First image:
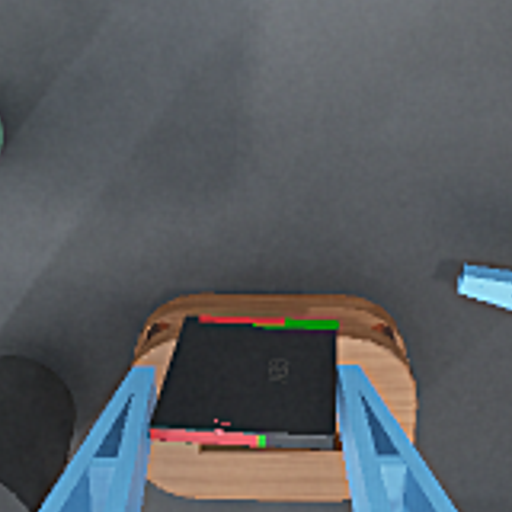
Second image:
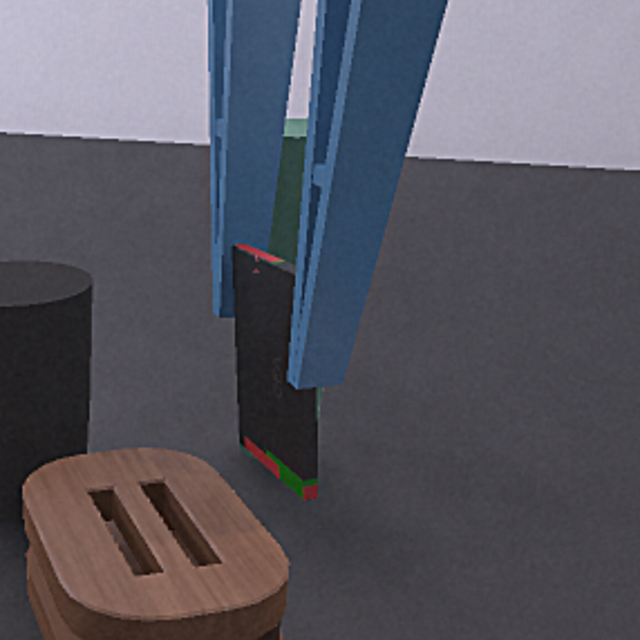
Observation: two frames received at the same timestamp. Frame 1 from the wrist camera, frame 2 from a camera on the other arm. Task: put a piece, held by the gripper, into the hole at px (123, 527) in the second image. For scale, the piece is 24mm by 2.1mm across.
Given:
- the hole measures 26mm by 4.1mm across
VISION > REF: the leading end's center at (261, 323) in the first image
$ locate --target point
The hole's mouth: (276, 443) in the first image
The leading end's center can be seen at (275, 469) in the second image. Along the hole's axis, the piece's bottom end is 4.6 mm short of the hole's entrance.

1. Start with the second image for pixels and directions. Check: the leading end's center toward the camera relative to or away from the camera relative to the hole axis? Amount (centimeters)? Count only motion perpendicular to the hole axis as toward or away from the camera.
1.14 cm away
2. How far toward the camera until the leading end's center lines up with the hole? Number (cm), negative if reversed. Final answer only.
+1.14
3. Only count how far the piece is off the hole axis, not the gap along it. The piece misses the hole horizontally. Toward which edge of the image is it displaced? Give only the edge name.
right
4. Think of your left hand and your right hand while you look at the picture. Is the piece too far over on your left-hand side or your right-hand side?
It's too far over on the right-hand side.
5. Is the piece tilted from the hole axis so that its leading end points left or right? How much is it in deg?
5° right
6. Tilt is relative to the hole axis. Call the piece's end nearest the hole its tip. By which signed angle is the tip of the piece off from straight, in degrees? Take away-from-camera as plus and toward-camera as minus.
-3°
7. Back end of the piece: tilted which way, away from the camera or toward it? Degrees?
Away from the camera, 3°
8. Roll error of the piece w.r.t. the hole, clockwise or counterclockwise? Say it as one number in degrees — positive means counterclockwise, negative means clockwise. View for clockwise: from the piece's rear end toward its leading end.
0
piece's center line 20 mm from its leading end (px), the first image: (249, 390)
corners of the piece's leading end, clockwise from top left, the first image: (185, 314), (338, 320), (338, 332), (186, 326)
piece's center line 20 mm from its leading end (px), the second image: (272, 341)
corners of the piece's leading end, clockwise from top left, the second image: (239, 443), (251, 441), (317, 498), (303, 501)
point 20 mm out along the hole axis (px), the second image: (123, 400)
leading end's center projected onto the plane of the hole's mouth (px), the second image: (273, 496)
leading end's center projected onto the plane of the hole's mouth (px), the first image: (262, 311)
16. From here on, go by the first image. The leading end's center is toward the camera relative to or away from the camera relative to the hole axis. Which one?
toward
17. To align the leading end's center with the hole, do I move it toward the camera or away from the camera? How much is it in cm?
2.47 cm away
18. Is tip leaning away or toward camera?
toward
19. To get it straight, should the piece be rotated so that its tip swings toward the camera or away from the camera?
Away from the camera
